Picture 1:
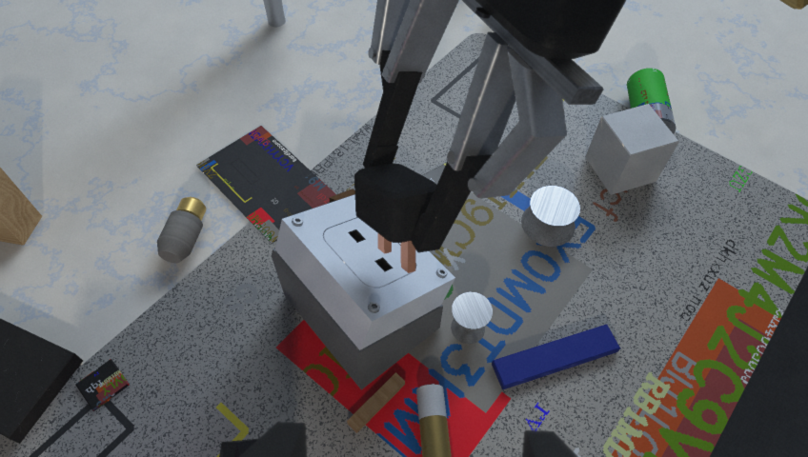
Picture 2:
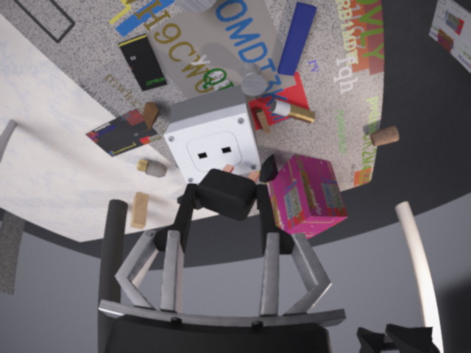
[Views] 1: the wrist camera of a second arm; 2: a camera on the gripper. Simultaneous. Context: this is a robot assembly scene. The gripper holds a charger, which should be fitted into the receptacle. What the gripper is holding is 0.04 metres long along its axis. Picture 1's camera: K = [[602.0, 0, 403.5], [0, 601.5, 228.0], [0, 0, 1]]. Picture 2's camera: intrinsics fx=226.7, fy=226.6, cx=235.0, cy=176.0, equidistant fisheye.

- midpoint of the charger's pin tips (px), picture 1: (396, 260)
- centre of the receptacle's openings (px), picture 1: (370, 250)
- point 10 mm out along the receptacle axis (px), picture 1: (375, 236)
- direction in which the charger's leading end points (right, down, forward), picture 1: [0.00, 0.91, 0.41]
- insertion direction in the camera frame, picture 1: [-0.29, 0.71, 0.64]
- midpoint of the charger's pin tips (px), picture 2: (242, 169)
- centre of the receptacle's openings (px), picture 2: (214, 152)
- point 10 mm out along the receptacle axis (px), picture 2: (213, 159)
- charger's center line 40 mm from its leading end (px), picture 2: (220, 205)
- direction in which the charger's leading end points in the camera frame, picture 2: [0.42, -0.64, 0.65]
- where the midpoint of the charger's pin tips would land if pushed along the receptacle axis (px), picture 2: (242, 156)
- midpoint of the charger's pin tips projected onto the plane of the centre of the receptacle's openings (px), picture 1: (384, 288)
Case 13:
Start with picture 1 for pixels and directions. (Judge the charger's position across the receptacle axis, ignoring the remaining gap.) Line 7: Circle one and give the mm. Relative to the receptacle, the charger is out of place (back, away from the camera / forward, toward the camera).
Forward, toward the camera, 21.2 mm
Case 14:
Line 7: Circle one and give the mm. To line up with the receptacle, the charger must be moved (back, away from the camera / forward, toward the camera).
Back, away from the camera, 21.2 mm
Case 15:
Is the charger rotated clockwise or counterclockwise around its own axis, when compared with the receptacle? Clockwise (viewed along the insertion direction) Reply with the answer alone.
clockwise
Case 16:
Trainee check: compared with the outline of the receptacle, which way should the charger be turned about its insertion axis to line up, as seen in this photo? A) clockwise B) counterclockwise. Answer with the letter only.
B
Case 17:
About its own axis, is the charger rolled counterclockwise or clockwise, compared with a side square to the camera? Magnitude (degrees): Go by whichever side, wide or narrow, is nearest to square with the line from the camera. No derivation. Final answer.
counterclockwise, 28.9°
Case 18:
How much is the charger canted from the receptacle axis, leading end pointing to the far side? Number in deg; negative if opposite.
-14.5
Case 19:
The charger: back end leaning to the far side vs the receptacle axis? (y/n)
yes
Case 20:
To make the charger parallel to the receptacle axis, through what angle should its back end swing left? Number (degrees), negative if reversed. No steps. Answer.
-20.2
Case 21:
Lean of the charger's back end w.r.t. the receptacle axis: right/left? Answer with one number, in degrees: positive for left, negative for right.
+20.2
